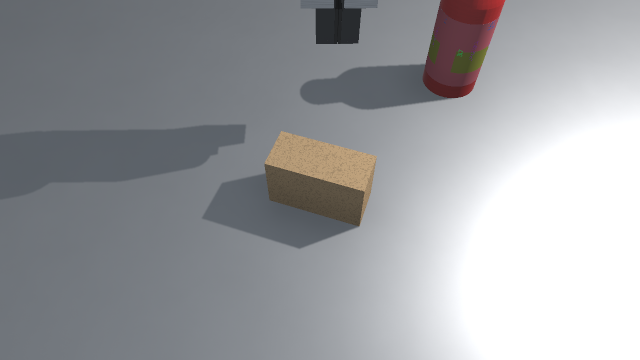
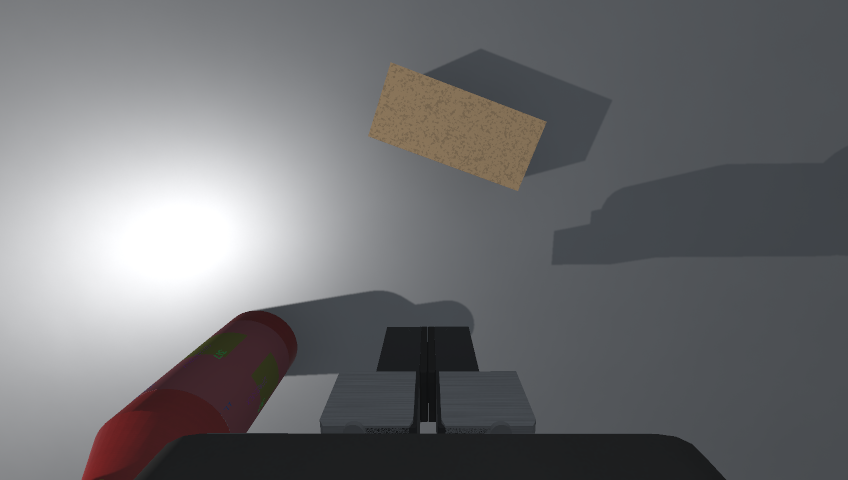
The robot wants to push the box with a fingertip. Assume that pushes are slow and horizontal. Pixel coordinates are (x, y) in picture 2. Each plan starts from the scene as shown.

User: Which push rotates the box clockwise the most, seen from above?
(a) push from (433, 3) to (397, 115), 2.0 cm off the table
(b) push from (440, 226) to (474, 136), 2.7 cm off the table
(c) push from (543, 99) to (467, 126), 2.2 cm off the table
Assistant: (c)

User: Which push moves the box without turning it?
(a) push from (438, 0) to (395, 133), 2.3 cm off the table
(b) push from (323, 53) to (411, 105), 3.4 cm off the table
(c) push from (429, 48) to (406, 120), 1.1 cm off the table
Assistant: (b)

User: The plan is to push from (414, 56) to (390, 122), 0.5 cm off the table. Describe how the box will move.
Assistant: It slides, and turns counterclockwise by about 40° (seen from above).
